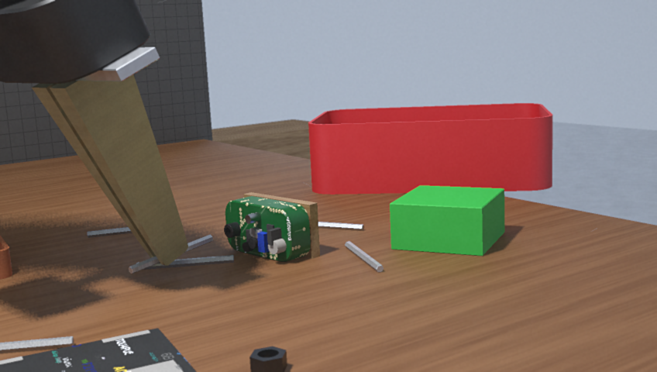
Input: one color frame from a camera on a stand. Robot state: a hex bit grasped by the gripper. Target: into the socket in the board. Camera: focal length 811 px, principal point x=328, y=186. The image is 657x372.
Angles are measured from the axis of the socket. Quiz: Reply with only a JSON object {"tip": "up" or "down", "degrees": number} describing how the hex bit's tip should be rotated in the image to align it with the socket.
{"tip": "down", "degrees": 6}
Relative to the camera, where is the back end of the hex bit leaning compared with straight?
Away from the camera
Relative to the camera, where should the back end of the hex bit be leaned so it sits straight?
Toward the camera
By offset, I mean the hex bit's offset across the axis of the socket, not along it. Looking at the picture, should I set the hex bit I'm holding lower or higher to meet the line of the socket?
higher
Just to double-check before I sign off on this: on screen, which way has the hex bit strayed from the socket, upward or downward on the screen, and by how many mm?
Downward, 1.3 mm
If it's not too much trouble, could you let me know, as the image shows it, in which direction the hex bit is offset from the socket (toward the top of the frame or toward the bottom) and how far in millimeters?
Toward the bottom of the frame, 1.3 mm
